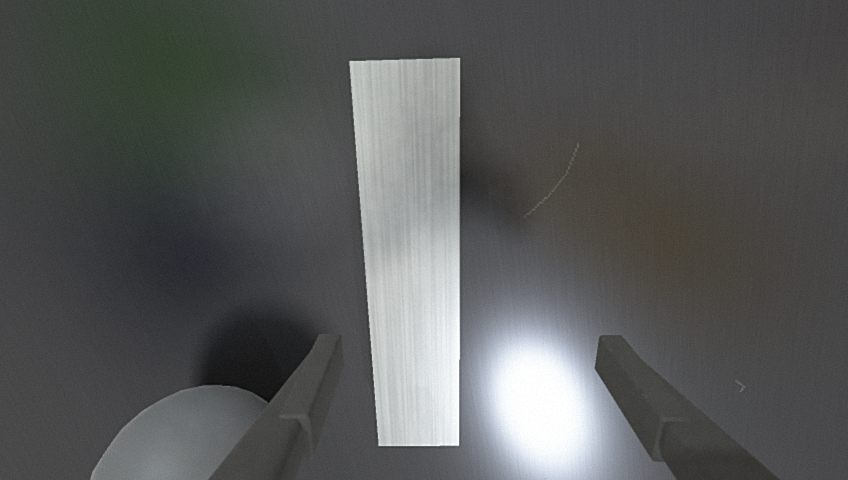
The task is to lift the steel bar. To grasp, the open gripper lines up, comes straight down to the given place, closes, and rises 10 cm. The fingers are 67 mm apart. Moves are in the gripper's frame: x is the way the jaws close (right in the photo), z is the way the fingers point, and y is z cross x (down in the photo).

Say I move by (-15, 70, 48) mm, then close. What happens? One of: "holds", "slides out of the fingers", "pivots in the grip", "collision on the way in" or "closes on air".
pivots in the grip

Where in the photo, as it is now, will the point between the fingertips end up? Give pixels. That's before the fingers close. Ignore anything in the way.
(418, 426)

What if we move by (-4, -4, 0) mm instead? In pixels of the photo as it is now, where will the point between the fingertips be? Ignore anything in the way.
(455, 339)

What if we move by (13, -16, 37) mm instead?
(497, 247)

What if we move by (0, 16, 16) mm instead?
(462, 367)

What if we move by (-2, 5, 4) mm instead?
(458, 357)

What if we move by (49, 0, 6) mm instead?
(644, 339)

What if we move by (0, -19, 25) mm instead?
(463, 251)

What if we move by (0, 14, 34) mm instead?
(459, 332)
